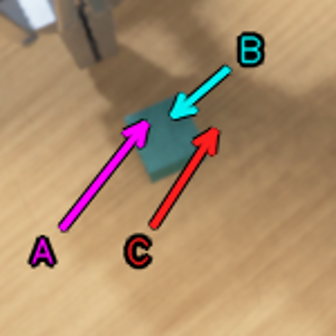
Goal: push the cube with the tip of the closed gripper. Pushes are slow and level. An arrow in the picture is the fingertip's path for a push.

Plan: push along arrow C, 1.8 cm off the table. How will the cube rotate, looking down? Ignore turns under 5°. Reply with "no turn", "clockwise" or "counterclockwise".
counterclockwise
